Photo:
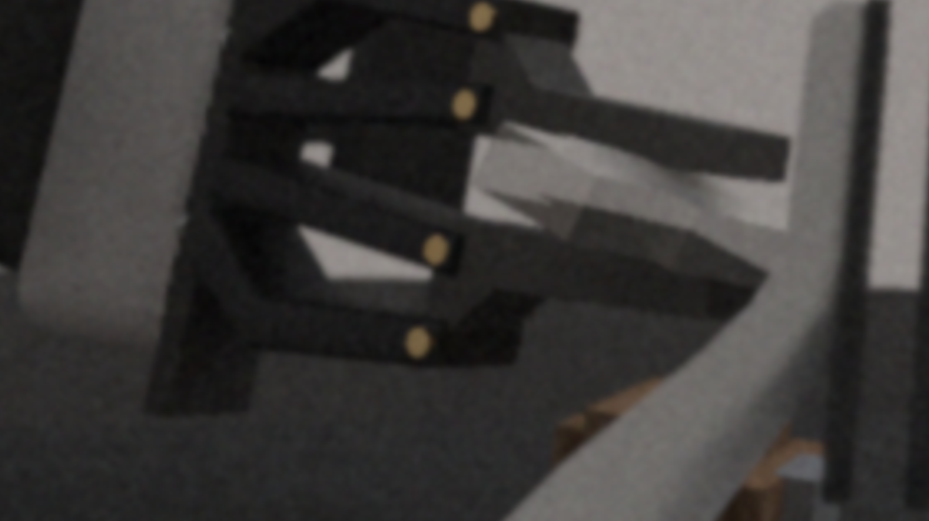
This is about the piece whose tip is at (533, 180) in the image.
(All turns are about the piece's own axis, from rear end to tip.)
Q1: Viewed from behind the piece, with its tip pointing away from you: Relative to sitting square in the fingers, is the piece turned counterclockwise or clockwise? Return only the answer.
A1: counterclockwise

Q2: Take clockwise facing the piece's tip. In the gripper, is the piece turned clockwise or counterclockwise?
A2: clockwise

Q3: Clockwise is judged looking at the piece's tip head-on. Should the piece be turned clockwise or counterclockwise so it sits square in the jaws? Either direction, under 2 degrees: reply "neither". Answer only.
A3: counterclockwise
